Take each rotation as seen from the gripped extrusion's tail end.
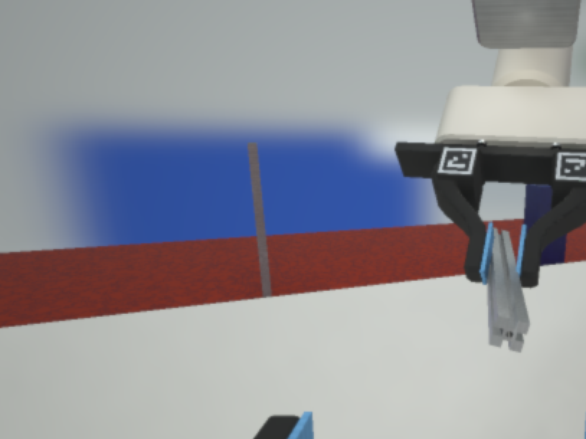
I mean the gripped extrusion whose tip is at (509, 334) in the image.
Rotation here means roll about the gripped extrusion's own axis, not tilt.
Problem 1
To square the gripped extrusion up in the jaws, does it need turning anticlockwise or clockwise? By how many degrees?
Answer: Clockwise, 12°

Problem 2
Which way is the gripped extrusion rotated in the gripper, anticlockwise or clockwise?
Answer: Anticlockwise
